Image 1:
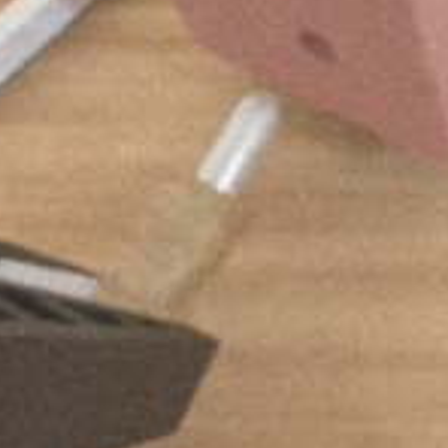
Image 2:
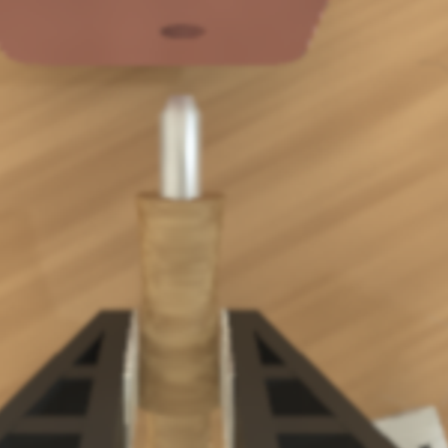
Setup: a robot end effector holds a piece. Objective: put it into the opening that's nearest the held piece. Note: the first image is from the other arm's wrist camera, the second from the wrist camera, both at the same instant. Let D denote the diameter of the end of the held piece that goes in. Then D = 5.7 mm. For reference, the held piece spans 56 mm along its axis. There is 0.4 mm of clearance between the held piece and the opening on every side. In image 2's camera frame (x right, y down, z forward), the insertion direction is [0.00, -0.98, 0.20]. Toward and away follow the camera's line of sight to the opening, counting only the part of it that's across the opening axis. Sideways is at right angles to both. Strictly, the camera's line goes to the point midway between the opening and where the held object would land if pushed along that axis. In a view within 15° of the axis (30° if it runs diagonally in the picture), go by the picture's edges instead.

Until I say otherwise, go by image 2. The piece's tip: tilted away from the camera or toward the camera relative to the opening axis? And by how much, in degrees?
Toward, 17°
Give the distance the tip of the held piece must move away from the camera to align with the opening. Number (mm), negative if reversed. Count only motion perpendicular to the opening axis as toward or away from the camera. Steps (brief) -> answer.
Image 2: tip at (181, 95), opening at (182, 31)
Image 1: tip at (270, 94), opening at (319, 48)
Let g be the gap along the axis, d the offset away from image 2's camera, and s the offset to the right in image 2
s ≈ -0.2 mm
In image 2 it looks 8.5 mm out along the axis: 0.95 g + 0.32 d = 8.5
In image 1 it looks -0.9 mm across the axis (right is positive): 0.56 d + 0.83 s = -0.9
Solving: g = 9.4 mm, d = -1.3 mm
Answer: 1.3
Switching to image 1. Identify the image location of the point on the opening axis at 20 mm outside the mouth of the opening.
(223, 163)
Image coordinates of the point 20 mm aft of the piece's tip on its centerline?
(188, 234)
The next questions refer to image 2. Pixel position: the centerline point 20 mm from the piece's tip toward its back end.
(180, 242)
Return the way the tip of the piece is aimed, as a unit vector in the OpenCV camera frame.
[0.01, -1.00, -0.09]
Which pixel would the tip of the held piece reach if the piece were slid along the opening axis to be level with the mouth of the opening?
(181, 28)
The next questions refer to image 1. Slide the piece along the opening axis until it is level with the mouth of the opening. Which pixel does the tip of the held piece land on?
(316, 41)
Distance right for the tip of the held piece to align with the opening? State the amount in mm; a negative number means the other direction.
0.9
